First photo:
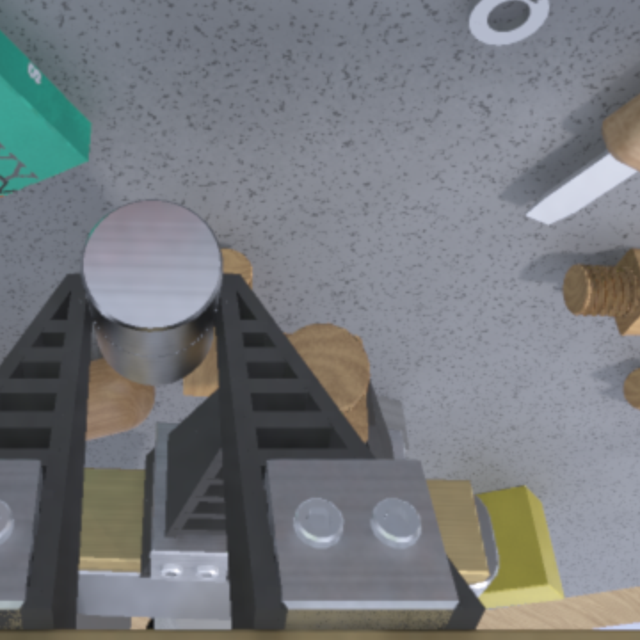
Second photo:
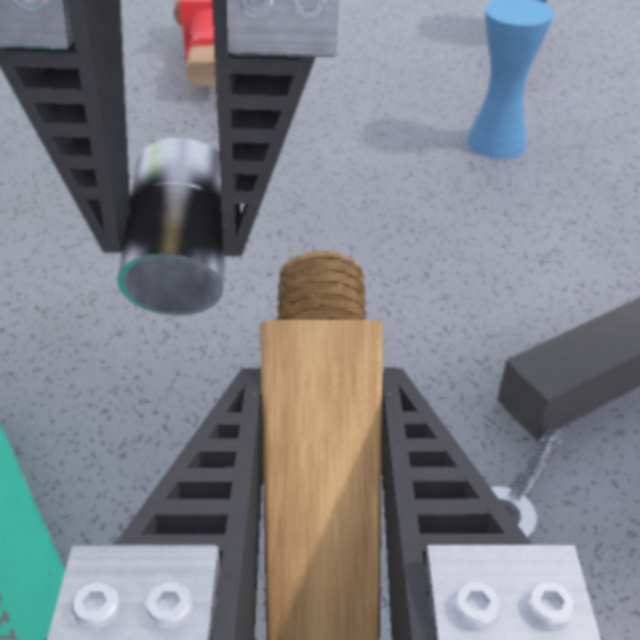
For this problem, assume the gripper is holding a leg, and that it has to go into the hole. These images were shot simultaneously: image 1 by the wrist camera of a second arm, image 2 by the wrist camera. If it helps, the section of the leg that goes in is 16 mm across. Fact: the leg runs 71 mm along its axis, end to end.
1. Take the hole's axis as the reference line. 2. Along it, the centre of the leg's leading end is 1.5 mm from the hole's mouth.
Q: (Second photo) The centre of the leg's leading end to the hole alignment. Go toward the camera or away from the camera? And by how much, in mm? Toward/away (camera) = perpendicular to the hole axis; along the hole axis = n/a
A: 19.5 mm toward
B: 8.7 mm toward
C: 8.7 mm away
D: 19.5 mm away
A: C

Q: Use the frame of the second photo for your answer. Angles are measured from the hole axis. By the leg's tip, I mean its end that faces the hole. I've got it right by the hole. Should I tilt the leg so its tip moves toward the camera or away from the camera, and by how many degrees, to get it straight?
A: Tip away from the camera, 2°

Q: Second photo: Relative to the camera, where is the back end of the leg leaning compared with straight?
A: Away from the camera
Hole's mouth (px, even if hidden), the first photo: (154, 327)
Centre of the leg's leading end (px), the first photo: (324, 366)
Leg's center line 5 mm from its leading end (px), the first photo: (319, 373)
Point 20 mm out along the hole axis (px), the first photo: (156, 359)
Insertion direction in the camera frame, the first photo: [-0.02, -0.41, -0.91]
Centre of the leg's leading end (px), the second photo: (321, 274)
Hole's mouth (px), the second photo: (170, 286)
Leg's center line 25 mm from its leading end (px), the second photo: (321, 398)
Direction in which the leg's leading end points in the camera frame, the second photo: [0.00, -0.85, 0.53]
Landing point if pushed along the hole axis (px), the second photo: (321, 267)
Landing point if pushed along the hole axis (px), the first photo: (325, 364)

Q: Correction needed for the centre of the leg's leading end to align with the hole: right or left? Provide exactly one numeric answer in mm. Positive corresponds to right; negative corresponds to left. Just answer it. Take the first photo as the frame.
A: -29.0

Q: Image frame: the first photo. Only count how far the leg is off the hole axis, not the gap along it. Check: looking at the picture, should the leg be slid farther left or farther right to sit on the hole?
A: Farther left
